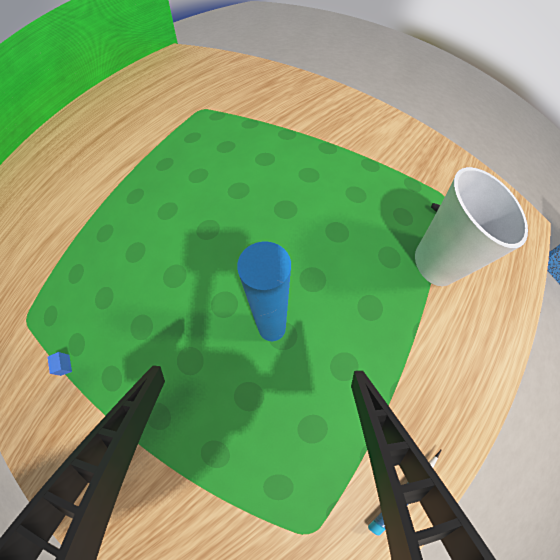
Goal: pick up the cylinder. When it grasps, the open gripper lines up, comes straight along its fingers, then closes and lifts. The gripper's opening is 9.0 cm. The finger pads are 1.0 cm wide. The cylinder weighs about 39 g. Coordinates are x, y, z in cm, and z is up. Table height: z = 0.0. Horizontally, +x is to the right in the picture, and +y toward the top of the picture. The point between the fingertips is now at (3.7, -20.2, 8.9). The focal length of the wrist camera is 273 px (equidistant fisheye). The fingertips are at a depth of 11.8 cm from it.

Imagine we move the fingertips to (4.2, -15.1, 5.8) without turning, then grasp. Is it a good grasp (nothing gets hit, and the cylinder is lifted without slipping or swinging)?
Yes

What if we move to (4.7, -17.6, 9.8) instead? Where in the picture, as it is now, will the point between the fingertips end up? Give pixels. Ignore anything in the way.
(276, 319)

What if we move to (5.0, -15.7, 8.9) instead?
(283, 287)

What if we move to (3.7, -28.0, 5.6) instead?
(260, 506)

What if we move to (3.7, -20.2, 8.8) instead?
(254, 380)
